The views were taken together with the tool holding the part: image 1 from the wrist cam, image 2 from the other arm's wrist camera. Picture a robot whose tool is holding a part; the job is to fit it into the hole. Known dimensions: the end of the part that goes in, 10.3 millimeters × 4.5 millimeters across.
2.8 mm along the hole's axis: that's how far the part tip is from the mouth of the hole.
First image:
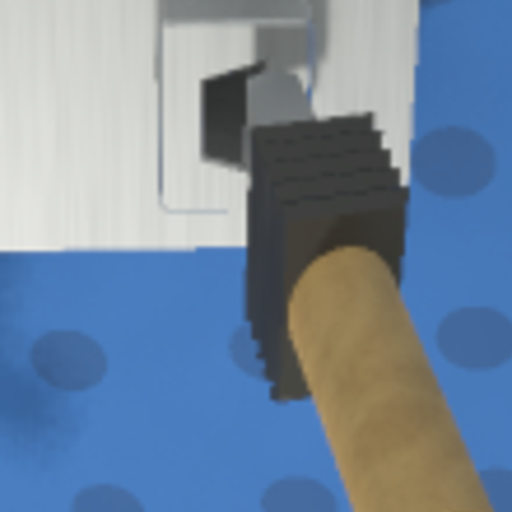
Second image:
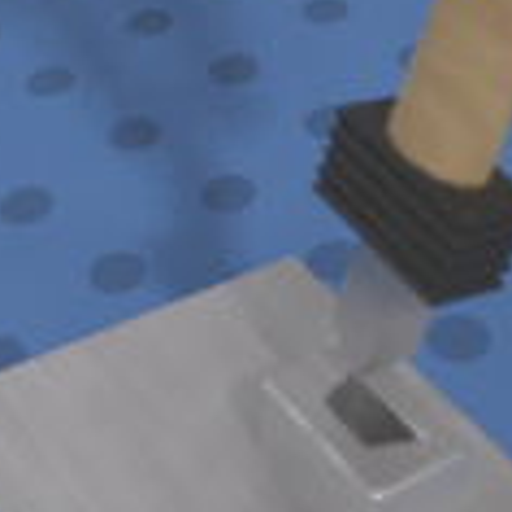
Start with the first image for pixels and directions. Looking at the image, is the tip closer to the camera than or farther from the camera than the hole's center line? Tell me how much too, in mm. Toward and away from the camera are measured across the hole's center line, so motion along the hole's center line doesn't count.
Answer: closer, 4 mm

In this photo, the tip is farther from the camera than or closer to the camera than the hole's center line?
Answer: closer

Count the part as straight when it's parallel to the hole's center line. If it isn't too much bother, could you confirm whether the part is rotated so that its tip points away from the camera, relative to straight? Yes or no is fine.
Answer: No

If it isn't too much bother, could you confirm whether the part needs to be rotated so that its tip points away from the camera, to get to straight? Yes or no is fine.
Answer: Yes

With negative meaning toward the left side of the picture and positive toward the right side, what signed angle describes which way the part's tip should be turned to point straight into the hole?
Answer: +10°

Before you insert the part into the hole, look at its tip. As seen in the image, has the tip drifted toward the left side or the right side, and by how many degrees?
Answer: The left side, 10 degrees
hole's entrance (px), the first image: (235, 120)
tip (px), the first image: (257, 92)
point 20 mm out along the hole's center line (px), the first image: (245, 252)
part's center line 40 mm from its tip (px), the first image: (385, 417)
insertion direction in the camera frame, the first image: [-0.03, -0.50, 0.86]
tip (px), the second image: (355, 361)
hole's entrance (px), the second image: (366, 411)
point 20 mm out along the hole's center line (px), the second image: (385, 267)
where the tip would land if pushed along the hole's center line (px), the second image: (353, 379)
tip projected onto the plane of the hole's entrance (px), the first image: (256, 76)

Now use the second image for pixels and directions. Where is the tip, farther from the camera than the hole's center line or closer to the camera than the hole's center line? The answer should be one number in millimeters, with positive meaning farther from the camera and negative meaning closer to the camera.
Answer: 5

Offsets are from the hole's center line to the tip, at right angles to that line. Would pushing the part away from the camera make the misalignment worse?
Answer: Yes
